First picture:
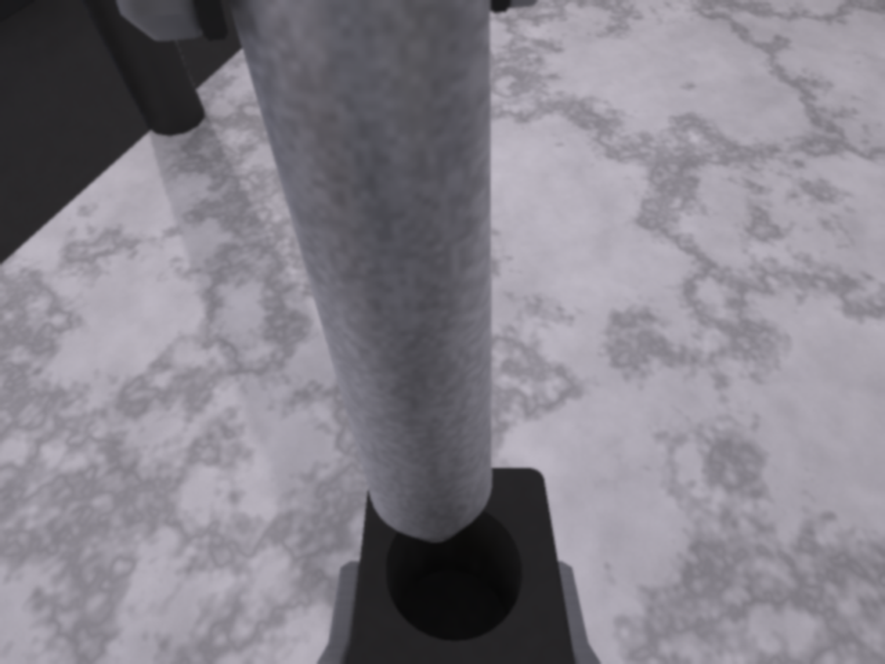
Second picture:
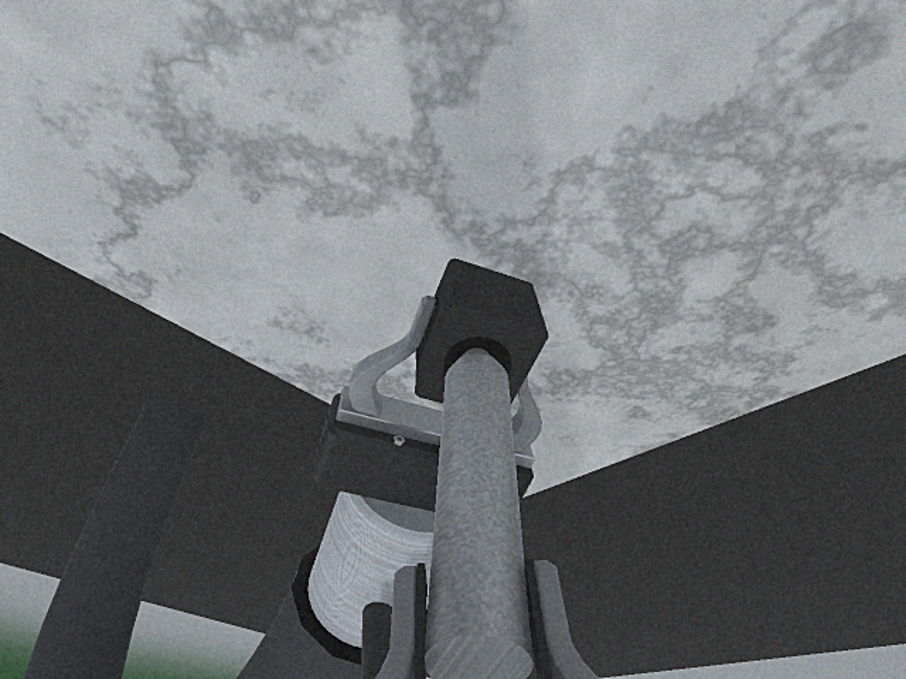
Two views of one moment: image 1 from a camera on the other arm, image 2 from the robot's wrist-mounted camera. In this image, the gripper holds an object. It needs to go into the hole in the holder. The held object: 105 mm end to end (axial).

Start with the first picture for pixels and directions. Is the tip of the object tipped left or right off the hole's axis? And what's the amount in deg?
4° right
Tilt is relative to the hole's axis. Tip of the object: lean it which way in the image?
Left
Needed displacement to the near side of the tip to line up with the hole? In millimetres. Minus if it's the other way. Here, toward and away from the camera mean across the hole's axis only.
6
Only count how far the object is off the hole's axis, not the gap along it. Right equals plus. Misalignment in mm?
-4 mm
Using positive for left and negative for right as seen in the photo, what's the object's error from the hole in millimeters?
+4 mm
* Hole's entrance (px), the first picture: (453, 565)
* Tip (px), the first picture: (435, 516)
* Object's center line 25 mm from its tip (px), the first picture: (424, 437)
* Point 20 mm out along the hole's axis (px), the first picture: (455, 511)
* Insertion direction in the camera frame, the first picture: [0.00, 0.75, 0.66]
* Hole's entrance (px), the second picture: (477, 365)
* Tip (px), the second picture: (476, 360)
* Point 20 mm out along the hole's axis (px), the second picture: (481, 399)
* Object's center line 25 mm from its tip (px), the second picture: (476, 404)
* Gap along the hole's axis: 7 mm
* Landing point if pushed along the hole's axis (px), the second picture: (475, 349)
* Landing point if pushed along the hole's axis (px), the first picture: (435, 532)
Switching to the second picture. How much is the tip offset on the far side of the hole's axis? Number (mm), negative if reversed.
-7
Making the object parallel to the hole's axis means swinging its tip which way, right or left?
Left
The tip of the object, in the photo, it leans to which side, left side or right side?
right
